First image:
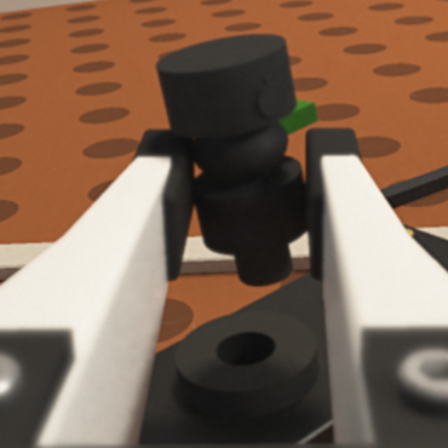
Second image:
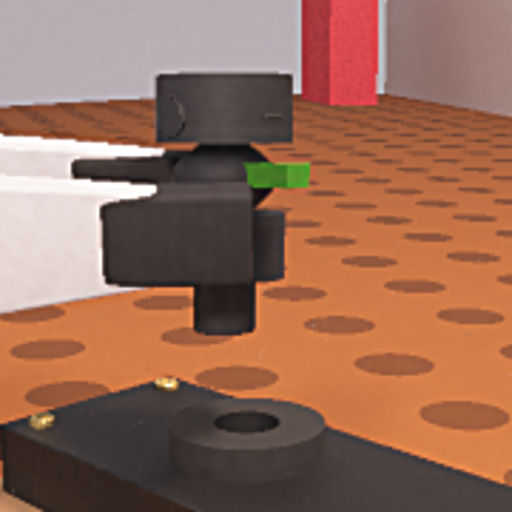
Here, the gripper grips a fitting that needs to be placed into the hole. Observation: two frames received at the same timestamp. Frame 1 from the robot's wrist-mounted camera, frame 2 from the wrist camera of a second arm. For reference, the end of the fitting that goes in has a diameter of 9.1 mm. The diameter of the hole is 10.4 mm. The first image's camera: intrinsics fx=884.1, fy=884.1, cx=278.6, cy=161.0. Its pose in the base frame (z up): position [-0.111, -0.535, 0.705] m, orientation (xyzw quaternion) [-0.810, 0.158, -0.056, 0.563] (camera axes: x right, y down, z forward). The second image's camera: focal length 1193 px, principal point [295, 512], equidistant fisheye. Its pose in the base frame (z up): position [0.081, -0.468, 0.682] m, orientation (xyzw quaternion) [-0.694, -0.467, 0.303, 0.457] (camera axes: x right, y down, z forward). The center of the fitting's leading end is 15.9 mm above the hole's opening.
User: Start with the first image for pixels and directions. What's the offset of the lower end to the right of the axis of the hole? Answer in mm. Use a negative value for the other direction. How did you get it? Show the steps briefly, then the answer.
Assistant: Lower end at [266, 273], hole at [245, 348]
Gap along the axis ≈ 15.9 mm
Pushed straight in, it lands at [274, 356]
Its miss has a component of 27.9 px to the right
Scale that way ≈ 5.9 px/mm
Offset = 27.9 / 5.9 = 4.7 mm
Final answer: +4.7
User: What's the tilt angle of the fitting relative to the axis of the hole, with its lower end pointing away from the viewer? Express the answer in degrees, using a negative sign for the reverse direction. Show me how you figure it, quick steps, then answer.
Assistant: Lower end at [266, 273]
30 mm back along its center line: [230, 97]
If it were straight, that would be at [247, 95]
The difference has a component of 0.8 px away from the viewer
At about 1.93 px/mm, that's 0.8 / 1.93 = 0.4 mm
Its back end leans asin(0.4 / 30) = 1° that way, so its lower end points toward the viewer
Final answer: -1
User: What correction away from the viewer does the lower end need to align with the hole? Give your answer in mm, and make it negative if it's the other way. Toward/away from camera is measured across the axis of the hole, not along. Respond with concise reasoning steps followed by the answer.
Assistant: The first image: lower end at [266, 273], hole at [245, 348]
The second image: lower end at [224, 330], hole at [246, 422]
Let g be the gap along the axis, d the offset away from the first image's camera, and s the offset to the right in the first image
s ≈ 4.7 mm
In the first image it looks 11.3 mm out along the axis: 0.84 g + 0.54 d - 0.01 s = 11.3
In the second image it looks -3.1 mm across the axis (right is positive): 0.99 d + 0.11 s = -3.1
Solving: g = 15.9 mm, d = -3.7 mm
Final answer: +3.7
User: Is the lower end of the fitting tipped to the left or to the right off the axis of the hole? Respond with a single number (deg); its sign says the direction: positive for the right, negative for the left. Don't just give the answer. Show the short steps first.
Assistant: Lower end at [266, 273]
30 mm back along its center line: [230, 97]
If it were straight, that would be at [247, 95]
The difference has a component of 17.4 px to the left
At about 6.7 px/mm, that's 17.4 / 6.7 = 2.6 mm
Its back end leans asin(2.6 / 30) = 5° that way, so its lower end points to the right
Final answer: +5
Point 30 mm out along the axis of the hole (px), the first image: [226, 187]
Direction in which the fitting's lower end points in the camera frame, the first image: [0.17, 0.92, 0.35]
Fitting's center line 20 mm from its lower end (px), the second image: [224, 193]
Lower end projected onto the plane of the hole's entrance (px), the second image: [226, 433]
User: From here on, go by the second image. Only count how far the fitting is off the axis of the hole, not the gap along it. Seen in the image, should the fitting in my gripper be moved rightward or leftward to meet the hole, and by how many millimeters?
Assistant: Rightward, 3.2 mm
